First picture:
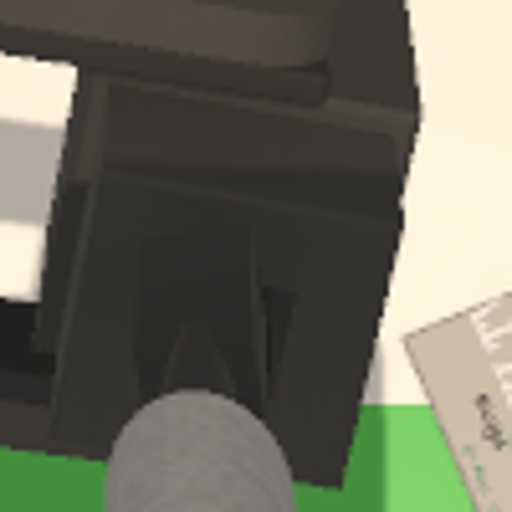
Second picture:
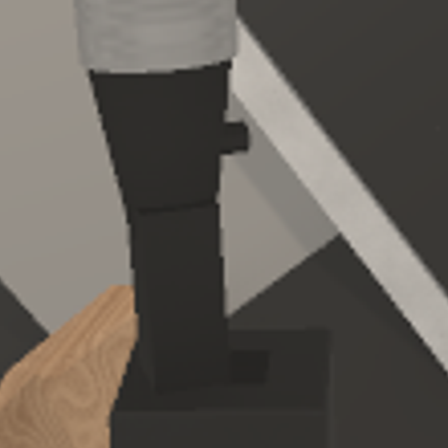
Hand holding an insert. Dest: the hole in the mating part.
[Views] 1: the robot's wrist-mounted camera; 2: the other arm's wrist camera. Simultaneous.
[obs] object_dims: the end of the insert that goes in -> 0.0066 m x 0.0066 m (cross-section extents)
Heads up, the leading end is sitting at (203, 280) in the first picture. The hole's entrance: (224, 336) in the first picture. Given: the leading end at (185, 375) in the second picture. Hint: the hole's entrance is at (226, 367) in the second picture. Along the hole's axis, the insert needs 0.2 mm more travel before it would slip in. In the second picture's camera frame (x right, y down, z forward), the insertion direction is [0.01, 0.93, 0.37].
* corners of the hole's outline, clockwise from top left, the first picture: (175, 270), (296, 292), (272, 400), (152, 379)
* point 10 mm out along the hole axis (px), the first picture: (223, 411)
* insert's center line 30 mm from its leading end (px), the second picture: (158, 33)
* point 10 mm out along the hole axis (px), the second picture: (220, 261)
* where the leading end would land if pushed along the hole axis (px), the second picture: (185, 377)
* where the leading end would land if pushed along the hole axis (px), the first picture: (203, 279)
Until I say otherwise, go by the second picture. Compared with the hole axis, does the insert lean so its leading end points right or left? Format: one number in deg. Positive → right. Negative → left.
+0.7
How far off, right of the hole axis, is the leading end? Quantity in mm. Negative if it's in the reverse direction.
-3.6
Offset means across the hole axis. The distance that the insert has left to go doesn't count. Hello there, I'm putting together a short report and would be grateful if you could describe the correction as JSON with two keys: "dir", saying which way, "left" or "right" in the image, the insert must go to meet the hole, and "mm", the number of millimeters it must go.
{"dir": "right", "mm": 3.6}
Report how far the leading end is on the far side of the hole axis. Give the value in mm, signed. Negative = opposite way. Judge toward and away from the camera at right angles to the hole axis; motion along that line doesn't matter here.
-1.5
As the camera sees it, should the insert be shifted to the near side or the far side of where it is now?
the far side
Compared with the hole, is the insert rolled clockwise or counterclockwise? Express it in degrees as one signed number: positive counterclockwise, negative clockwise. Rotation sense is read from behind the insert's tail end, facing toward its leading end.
+19.4
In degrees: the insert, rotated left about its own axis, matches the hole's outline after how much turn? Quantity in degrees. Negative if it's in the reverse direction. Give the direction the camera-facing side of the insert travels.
+19.4
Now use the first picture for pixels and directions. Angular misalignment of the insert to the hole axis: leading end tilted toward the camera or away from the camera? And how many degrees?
away, 0.7 deg
